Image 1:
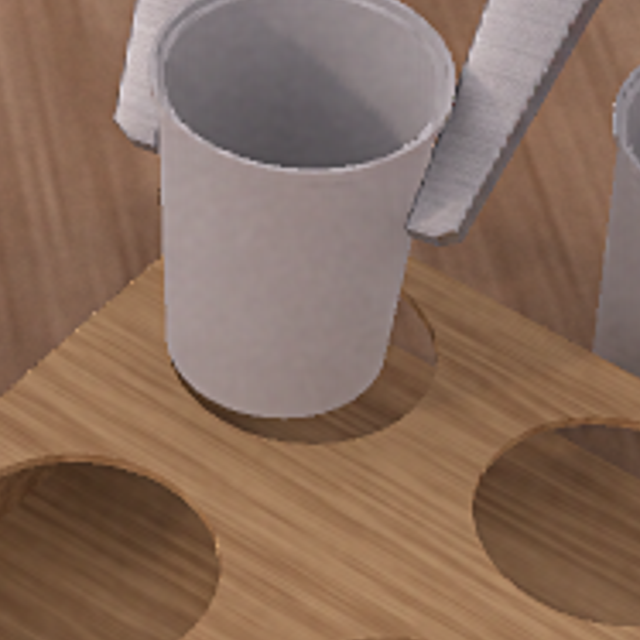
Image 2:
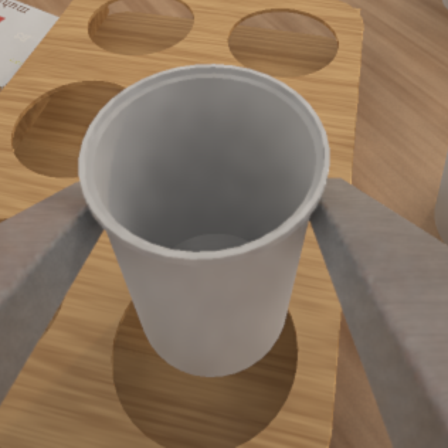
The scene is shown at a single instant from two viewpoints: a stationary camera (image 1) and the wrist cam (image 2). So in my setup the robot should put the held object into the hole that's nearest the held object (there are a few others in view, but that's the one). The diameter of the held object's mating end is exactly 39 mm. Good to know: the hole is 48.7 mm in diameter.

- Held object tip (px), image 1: (276, 338)
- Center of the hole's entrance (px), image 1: (303, 346)
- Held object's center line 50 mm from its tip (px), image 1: (297, 120)
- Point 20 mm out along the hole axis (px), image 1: (311, 264)
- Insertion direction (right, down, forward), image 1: [-0.05, 0.64, 0.77]
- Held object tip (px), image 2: (214, 297)
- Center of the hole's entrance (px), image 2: (205, 344)
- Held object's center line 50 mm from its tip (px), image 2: (207, 177)
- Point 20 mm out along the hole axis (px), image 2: (202, 306)
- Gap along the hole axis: 8.2 mm
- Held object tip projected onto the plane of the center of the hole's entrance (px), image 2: (215, 312)
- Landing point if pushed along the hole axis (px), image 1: (273, 371)

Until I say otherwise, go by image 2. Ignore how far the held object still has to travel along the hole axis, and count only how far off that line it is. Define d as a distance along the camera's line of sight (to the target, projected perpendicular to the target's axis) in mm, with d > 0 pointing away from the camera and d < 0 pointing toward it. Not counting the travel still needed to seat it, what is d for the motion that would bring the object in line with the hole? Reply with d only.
-8.1

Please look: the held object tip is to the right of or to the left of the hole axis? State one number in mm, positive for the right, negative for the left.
3.2

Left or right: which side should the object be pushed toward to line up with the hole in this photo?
left

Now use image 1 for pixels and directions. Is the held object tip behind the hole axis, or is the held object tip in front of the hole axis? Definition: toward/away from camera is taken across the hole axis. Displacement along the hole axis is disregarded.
In front

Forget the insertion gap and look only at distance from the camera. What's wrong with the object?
Too close to the camera.
